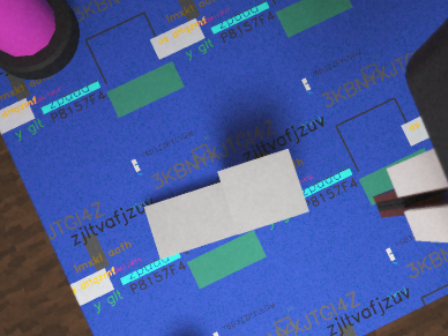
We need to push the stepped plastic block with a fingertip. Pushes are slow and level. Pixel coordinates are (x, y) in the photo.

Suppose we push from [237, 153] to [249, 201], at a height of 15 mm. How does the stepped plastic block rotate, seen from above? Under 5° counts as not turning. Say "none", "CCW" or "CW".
none

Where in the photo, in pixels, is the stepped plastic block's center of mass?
[249, 200]

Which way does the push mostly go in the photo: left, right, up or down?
down
